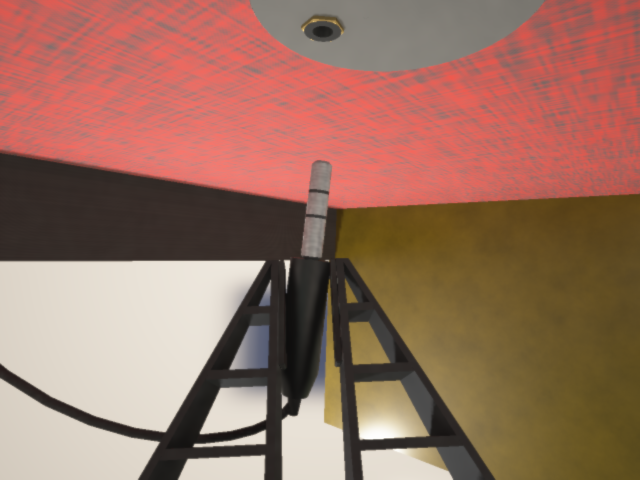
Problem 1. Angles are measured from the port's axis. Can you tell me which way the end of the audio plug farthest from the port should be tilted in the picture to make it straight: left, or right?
Right

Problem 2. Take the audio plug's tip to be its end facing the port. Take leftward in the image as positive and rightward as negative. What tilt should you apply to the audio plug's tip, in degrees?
5°

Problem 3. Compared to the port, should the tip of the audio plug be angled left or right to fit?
Left.

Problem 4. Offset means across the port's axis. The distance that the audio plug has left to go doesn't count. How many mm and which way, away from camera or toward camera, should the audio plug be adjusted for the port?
10 mm away from the camera.

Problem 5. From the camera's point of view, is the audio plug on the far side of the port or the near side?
The near side

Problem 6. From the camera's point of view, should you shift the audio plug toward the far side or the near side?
The far side

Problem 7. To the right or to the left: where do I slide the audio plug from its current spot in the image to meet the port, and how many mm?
To the left, 1 mm
